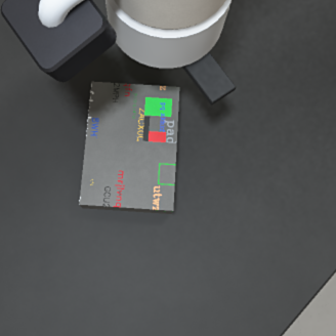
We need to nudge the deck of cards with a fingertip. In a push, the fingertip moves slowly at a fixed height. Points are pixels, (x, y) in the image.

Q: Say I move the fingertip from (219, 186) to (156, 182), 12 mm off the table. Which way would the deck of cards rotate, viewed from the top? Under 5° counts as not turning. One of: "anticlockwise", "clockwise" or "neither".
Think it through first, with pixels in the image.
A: In the image, it goes mostly left.
The center of mass is at (131, 147).
The push's line passes below the center of mass.
Pushing left, below the center of mass, turns it clockwise.
Answer: clockwise
